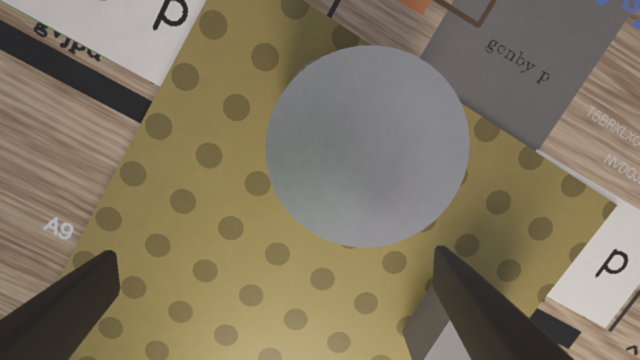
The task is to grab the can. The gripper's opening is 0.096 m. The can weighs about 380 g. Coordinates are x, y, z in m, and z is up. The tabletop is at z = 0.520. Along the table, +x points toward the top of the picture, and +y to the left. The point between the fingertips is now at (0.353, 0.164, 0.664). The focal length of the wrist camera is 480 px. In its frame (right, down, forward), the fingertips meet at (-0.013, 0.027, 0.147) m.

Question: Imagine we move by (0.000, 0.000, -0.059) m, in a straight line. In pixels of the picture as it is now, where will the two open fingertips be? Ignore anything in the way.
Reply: (171, 211) and (398, 208)

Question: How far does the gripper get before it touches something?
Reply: About 0.035 m

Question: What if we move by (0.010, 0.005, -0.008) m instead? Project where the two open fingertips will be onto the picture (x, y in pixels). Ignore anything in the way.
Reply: (107, 232) and (412, 228)

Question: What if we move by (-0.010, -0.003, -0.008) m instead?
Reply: (140, 289) and (434, 284)

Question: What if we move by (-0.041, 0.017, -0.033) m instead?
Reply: (117, 333) and (362, 328)
